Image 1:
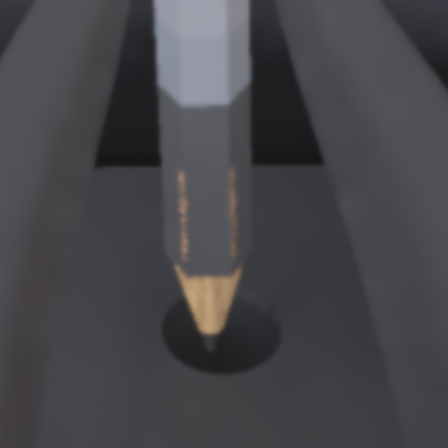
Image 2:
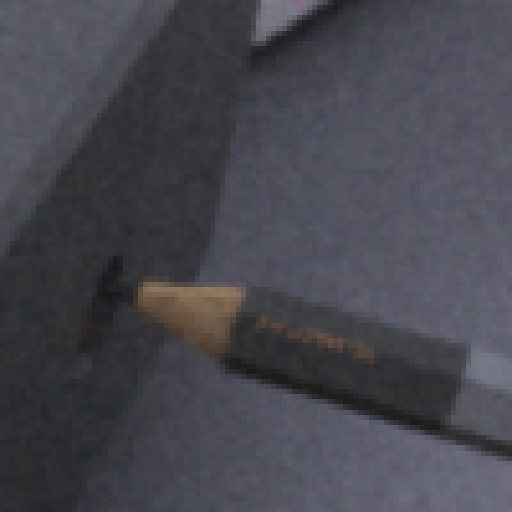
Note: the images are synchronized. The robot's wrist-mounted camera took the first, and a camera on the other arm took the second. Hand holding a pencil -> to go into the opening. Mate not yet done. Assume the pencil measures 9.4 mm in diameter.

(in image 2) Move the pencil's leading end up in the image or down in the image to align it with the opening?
down
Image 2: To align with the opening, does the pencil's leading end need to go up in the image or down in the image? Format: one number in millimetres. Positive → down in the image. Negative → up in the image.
+3.2
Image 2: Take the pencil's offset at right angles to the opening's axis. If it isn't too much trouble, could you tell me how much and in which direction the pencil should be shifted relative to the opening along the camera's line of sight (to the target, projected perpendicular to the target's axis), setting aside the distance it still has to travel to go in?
1.0 mm away from the camera
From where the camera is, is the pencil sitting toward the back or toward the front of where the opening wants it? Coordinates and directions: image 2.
front
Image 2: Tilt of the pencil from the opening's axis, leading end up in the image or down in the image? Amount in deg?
0.3° down
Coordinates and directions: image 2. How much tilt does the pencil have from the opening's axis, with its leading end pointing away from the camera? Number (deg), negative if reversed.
-1.3
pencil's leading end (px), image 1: (211, 348)
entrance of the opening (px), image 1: (221, 329)
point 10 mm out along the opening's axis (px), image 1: (222, 259)
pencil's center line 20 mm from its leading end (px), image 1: (207, 202)
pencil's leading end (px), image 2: (108, 287)
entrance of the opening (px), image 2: (98, 316)
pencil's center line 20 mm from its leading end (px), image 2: (300, 346)
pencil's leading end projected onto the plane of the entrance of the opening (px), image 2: (106, 287)
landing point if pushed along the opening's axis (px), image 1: (211, 349)
